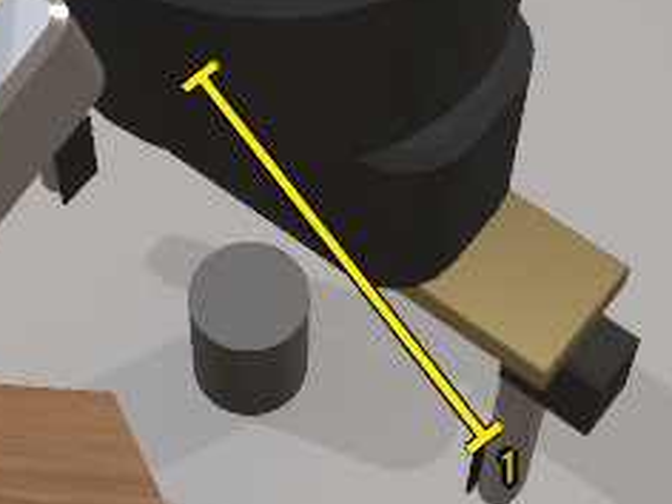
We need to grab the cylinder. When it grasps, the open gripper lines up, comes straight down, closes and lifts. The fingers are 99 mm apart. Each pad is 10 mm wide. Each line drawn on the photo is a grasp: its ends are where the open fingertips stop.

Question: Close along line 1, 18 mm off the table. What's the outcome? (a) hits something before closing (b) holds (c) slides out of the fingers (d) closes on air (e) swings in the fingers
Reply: d
